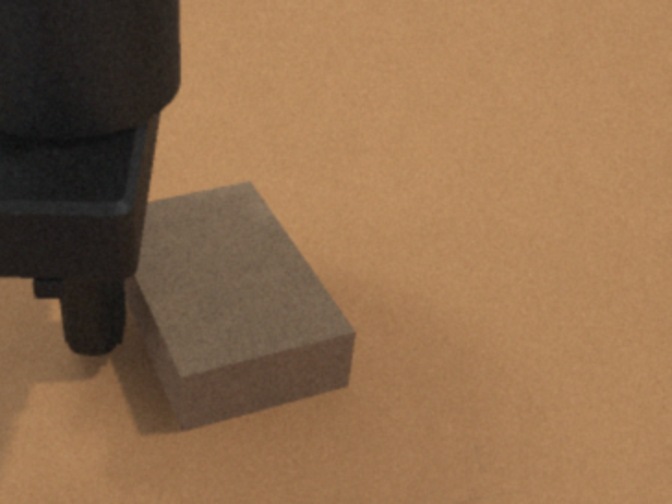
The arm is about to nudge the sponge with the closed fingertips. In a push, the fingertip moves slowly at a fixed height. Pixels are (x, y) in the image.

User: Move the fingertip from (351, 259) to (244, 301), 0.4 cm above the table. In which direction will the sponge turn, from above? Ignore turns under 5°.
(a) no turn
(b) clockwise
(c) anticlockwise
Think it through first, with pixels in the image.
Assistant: In the image, it goes mostly left.
The center of mass is at (220, 293). Projected to the push's height, it's at (219, 310).
The push's line passes through the center of mass.
Pushing left, through the center of mass, slides it with almost no turn.
Answer: a
